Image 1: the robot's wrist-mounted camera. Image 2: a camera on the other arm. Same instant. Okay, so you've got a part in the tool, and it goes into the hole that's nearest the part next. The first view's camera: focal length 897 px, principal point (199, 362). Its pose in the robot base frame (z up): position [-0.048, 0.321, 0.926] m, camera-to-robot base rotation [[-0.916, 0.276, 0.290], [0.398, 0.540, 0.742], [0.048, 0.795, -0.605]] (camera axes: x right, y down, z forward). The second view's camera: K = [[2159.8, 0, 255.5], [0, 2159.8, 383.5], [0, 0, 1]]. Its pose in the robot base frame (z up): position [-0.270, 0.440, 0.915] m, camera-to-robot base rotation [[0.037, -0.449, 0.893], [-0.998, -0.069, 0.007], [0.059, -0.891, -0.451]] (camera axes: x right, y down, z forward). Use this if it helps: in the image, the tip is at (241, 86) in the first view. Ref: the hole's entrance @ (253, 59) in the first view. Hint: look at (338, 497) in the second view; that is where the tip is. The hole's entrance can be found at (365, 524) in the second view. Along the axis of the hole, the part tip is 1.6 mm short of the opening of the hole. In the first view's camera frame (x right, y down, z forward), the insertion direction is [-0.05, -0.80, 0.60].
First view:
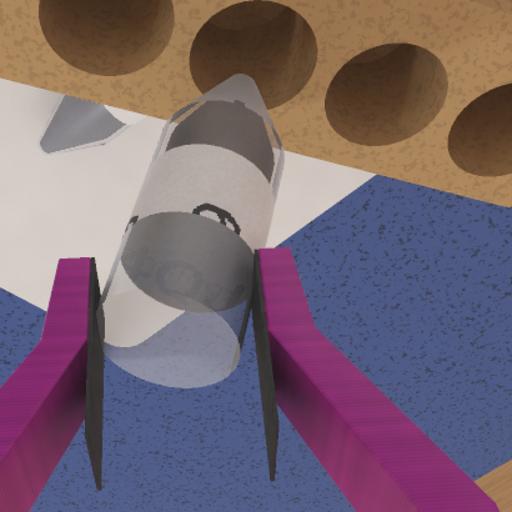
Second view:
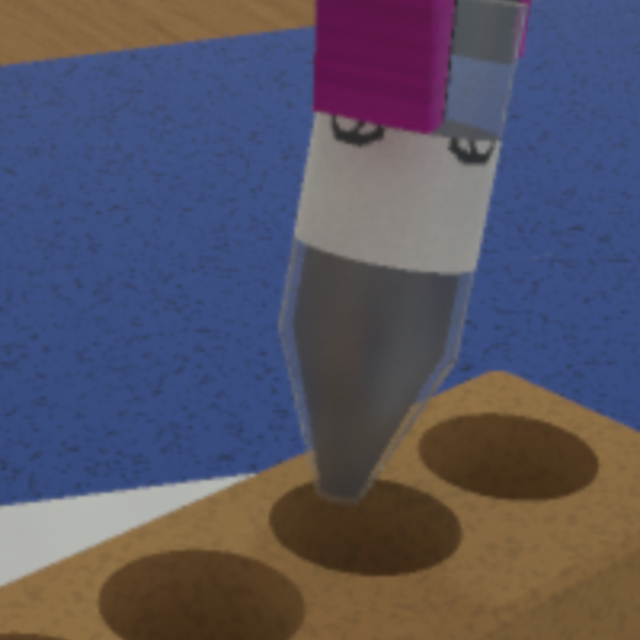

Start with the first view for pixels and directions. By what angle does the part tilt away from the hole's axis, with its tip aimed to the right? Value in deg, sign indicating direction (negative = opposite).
14
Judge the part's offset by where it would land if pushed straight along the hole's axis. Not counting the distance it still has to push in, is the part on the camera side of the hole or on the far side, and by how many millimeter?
On the far side, 4.7 mm.
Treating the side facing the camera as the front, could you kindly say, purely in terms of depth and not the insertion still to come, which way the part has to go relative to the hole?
Toward the front
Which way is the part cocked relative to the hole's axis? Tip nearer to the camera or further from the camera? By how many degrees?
Further, 3°
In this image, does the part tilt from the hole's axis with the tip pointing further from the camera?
Yes
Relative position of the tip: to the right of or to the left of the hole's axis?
Left
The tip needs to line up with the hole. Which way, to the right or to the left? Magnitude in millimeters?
Right, 3.0 mm
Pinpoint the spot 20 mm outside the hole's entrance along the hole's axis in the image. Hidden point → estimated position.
(262, 123)
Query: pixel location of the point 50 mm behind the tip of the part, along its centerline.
(189, 261)
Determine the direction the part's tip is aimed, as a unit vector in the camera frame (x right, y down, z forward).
[0.20, -0.78, 0.60]
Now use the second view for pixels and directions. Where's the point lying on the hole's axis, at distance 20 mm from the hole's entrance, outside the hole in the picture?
(378, 390)
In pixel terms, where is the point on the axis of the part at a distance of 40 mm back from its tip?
(393, 204)
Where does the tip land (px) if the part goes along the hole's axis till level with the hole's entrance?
(337, 507)
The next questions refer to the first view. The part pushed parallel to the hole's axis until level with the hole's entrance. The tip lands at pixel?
(241, 81)
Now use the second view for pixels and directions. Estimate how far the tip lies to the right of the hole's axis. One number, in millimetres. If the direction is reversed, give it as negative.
-4.0
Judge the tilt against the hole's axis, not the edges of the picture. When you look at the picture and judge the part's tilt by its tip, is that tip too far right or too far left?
The tip is too far left.
